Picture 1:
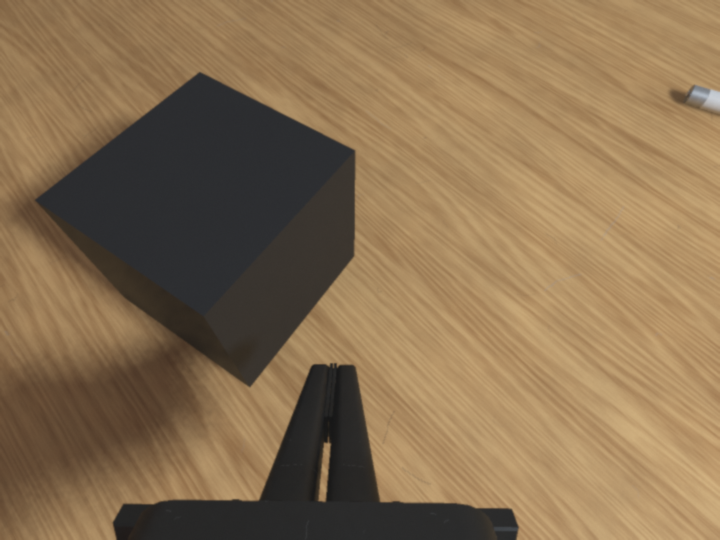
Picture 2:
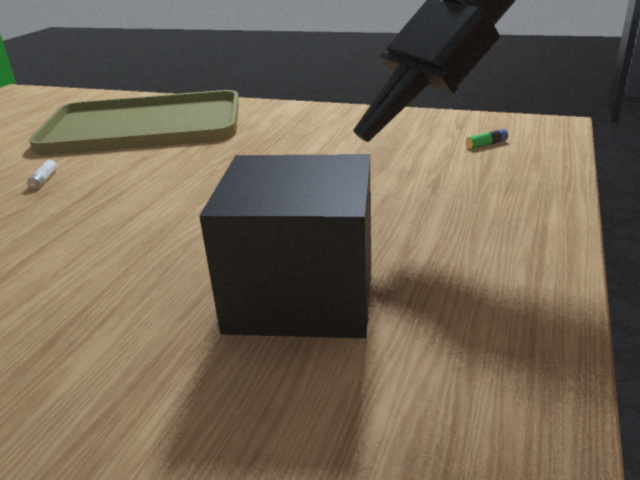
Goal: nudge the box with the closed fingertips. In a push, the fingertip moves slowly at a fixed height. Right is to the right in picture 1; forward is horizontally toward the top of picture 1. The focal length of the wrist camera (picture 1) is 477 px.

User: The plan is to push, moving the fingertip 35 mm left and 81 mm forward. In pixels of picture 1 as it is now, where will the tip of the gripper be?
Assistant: (259, 198)

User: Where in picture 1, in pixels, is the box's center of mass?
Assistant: (225, 233)

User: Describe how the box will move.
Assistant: It slides, and turns counterclockwise by about 10° (seen from above).
